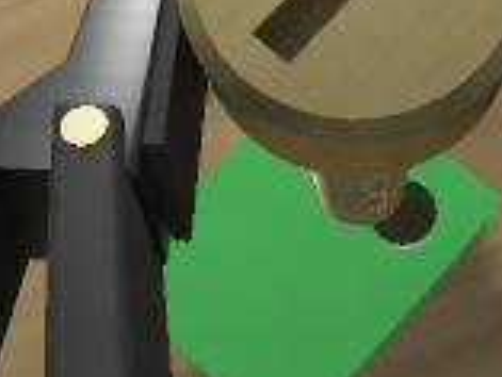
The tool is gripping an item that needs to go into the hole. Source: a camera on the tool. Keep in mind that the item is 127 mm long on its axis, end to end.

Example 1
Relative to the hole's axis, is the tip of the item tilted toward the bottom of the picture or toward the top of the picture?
Down

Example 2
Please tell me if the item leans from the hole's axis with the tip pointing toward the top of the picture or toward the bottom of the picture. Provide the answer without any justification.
Down

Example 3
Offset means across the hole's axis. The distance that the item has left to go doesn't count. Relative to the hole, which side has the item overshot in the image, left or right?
Left

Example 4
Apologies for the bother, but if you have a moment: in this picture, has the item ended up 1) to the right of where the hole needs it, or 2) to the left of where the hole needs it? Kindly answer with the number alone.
2

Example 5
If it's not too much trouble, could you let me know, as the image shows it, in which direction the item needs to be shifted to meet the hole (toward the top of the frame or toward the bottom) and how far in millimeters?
Toward the top of the frame, 2.1 mm

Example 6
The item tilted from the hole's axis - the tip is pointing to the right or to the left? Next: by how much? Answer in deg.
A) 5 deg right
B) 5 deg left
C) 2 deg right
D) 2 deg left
B

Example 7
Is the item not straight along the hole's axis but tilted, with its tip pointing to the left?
Yes

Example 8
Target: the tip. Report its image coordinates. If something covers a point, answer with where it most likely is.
(359, 185)

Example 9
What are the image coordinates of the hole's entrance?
(403, 212)

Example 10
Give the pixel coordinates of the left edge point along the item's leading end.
(318, 185)

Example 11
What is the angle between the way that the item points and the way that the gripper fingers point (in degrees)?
69

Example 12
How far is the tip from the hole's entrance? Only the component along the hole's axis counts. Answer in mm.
Hard to tell when looking along the axis: about 58 to 89 mm. A look from the side would settle it.

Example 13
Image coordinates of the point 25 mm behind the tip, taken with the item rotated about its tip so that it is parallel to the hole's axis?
(347, 169)

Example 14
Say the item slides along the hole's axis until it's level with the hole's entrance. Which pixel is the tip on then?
(385, 219)
